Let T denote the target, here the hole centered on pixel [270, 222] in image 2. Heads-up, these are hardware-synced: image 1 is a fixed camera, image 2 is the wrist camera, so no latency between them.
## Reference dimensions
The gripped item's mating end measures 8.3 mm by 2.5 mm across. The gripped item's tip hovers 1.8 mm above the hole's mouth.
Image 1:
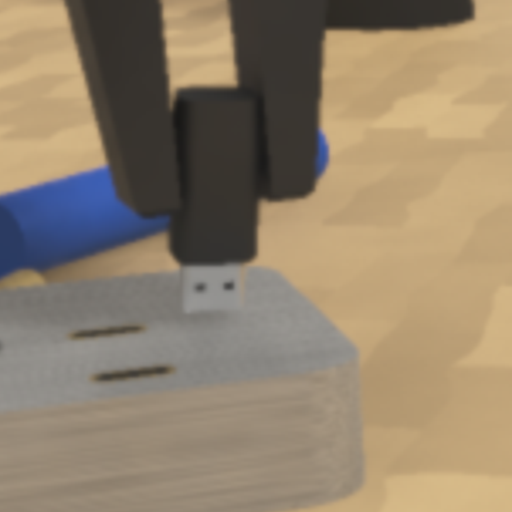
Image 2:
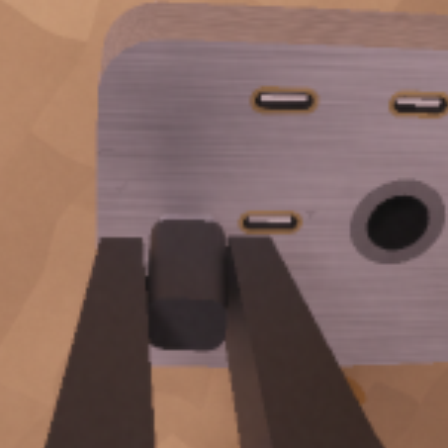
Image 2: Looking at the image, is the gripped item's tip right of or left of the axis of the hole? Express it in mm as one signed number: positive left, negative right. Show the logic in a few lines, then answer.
Tip at (187, 221), hole at (270, 222)
Gap along the axis ≈ 1.8 mm
Pushed straight in, it lands at (187, 214)
Its miss has a component of 80.9 px left
Scale that way ≈ 6.56 px/mm
Offset = 80.9 / 6.56 = 12.3 mm
=> 12.3
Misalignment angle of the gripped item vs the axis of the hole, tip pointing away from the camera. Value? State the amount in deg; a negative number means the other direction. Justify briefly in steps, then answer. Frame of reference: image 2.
If it were straight, the gripped item would be seen about 33° from end-on
It's seen about 26° from end-on
Its back end leans 33 - 26 = 7° closer to the camera, so its tip points farther from the camera
=> 7
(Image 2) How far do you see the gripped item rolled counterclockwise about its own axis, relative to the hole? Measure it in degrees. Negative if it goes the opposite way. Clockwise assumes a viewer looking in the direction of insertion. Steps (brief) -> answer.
Across its tip, its midline runs from (160, 220) to (215, 222)
Matched to the hole, that would run from (160, 219) to (215, 222)
So it's rolled about 1° counterclockwise
=> 1
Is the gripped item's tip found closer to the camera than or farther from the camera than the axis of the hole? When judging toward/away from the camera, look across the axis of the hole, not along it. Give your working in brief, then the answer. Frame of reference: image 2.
Image 2: tip at (187, 221), hole at (270, 222)
Image 1: tip at (211, 308), hole at (107, 332)
Let g be the gap along the axis, d the offset away from image 2's camera, and s the offset to the right in image 2
s ≈ -12.3 mm
In image 2 it looks -3.1 mm out along the axis: 0.55 g + 0.83 d + 0.07 s = -3.1
In image 1 it looks 1.9 mm out along the axis: 0.97 g + 0.24 d - 0.09 s = 1.9
Solving: g = 1.8 mm, d = -3.9 mm
=> closer
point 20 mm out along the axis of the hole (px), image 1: (96, 177)
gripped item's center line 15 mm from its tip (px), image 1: (214, 196)
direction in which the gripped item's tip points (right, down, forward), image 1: [-0.08, 0.97, 0.24]
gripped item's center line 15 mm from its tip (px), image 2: (186, 270)
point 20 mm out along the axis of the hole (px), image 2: (289, 301)
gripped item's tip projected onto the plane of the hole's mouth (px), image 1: (212, 322)
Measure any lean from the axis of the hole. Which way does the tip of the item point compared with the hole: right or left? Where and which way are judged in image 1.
Left
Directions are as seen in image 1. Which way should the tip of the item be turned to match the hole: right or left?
Right
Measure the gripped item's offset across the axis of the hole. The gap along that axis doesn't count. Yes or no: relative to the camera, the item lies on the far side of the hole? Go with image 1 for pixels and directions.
Yes
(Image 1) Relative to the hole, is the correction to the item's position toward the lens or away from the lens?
Toward the lens
